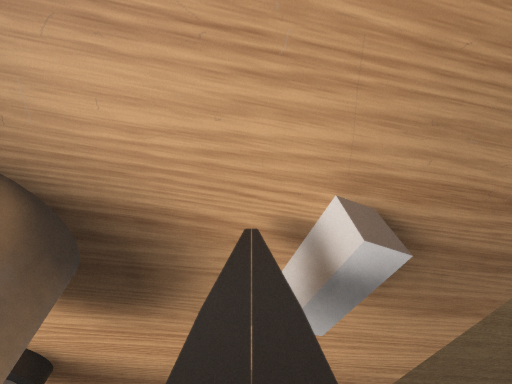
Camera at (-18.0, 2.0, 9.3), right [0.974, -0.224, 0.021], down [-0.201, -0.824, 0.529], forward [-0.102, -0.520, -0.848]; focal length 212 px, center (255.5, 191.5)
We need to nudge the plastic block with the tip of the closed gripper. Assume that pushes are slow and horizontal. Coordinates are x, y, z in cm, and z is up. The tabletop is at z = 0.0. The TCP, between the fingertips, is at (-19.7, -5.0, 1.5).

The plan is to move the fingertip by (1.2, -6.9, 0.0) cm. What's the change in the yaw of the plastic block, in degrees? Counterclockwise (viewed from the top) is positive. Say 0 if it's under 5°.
22

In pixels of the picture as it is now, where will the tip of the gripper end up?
(294, 305)

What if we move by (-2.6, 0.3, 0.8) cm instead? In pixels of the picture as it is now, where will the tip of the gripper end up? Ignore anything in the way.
(195, 249)

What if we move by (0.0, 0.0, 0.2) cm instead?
(251, 235)
